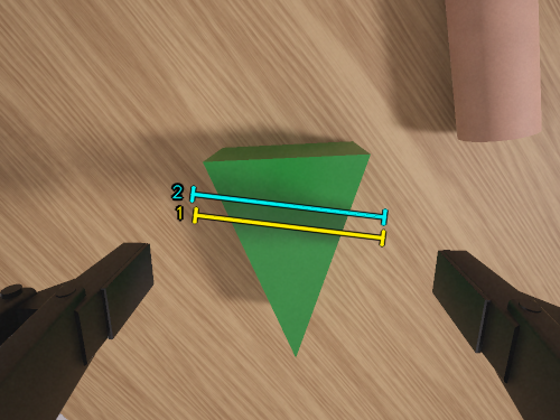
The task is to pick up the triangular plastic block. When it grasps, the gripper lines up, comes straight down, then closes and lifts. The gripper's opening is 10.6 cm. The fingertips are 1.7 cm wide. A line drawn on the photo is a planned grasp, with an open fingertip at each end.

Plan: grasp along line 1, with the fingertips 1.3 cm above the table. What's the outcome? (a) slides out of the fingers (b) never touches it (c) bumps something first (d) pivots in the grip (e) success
e
